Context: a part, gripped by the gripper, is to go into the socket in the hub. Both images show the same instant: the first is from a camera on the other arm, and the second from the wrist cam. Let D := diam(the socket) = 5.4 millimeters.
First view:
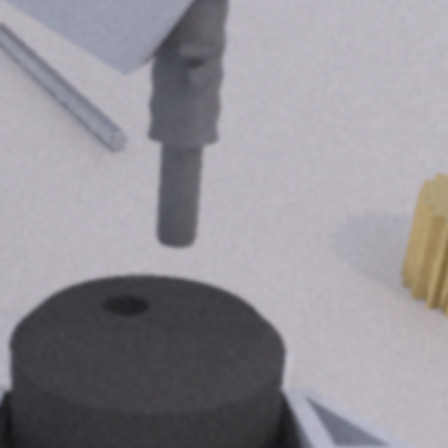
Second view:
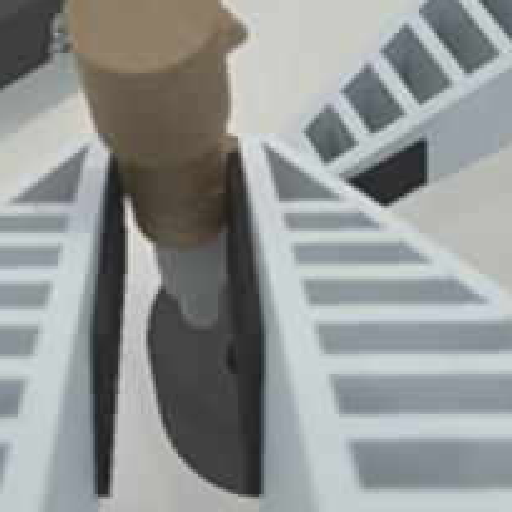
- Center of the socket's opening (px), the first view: (126, 305)
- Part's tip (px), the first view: (176, 242)
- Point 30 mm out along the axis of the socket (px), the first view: (132, 34)
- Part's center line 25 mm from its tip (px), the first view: (191, 11)
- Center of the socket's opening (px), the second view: (247, 357)
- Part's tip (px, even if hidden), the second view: (202, 312)
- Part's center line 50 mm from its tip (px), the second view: (157, 84)
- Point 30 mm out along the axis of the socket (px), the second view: (245, 251)
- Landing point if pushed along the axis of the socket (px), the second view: (204, 333)
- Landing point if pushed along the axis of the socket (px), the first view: (173, 294)
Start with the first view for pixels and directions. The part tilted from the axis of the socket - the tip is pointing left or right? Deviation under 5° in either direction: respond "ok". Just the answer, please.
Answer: ok
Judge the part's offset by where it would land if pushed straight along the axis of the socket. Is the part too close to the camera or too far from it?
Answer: Too far
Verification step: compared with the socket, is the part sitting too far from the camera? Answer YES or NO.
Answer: YES
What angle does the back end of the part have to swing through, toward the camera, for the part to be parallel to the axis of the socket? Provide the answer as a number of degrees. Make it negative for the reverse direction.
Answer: +2.1
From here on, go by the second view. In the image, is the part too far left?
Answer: Yes
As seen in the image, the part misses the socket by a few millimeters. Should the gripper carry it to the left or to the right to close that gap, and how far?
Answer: To the right, 5.3 mm
